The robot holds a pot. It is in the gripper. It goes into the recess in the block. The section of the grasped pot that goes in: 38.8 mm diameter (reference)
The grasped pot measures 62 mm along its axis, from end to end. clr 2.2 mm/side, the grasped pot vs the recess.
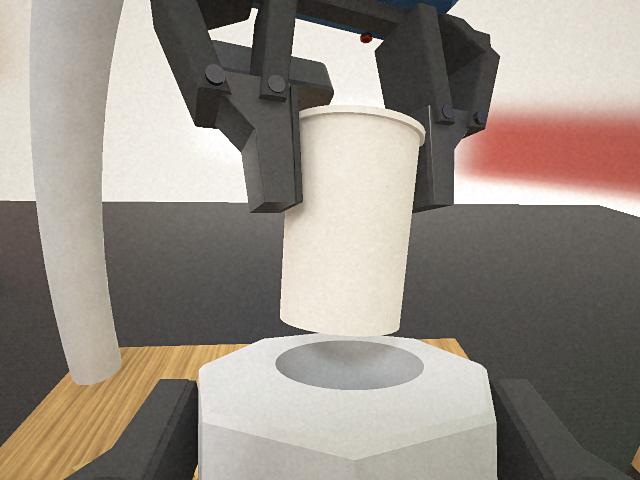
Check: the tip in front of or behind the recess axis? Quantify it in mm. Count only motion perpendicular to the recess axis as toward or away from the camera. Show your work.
Tip at (339, 319), recess at (348, 359)
Gap along the axis ≈ 9.7 mm
Pushed straight in, it lands at (339, 349)
Its miss has a component of 10.1 px away from the viewer
Scale that way ≈ 0.99 px/mm
Offset = 10.1 / 0.99 = 10.2 mm
So: 10.2 mm behind
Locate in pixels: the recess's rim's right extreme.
(422, 361)
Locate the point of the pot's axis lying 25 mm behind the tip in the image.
(345, 244)
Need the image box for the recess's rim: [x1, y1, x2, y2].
[275, 340, 423, 389]
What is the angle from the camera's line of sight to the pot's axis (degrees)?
78
